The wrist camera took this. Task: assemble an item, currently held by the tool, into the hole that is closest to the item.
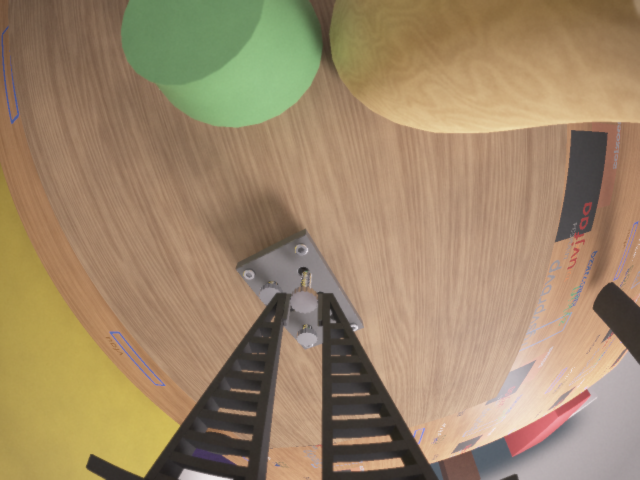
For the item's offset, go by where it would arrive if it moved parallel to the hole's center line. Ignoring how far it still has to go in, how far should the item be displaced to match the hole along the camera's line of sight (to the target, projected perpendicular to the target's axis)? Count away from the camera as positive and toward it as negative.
+1.2 mm
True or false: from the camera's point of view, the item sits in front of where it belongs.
True
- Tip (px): (306, 275)
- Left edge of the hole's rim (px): (297, 271)
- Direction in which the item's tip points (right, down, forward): [0.00, -0.43, 0.90]
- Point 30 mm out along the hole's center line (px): (303, 313)
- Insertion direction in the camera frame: [-0.06, -0.48, 0.87]
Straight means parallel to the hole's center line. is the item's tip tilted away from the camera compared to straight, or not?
yes
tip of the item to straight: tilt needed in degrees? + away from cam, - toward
-4°
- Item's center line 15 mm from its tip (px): (304, 293)
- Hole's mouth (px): (303, 271)
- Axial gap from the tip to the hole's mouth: 4.4 mm
